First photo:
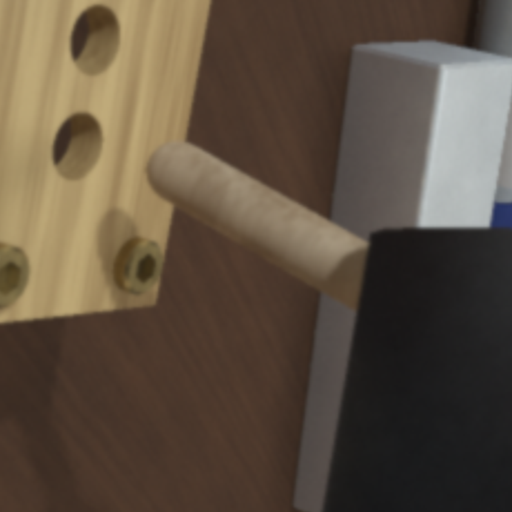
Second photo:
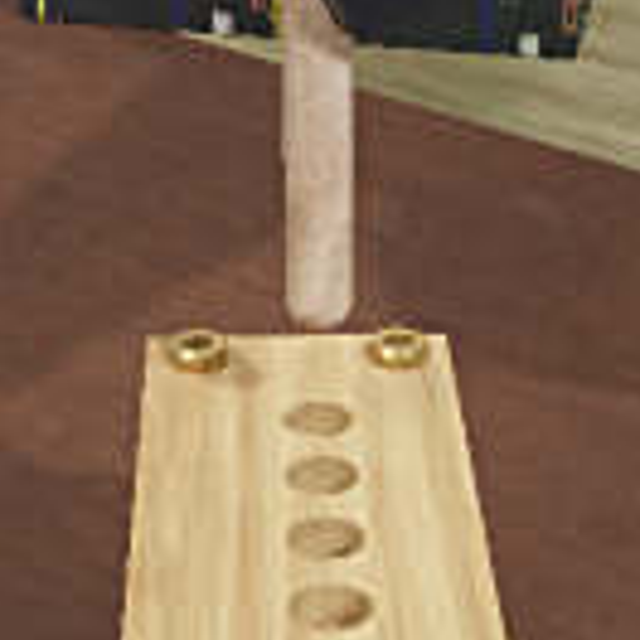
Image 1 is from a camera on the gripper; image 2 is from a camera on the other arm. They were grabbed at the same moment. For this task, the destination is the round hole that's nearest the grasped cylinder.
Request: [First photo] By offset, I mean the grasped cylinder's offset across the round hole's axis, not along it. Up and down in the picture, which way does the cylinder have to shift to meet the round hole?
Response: Down
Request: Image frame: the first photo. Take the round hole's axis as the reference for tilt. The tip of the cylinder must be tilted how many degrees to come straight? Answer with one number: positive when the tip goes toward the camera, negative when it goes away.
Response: -2°
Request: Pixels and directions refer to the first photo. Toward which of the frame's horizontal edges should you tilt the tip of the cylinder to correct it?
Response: Toward the bottom edge
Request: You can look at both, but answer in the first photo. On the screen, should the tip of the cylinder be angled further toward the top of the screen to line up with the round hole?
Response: No
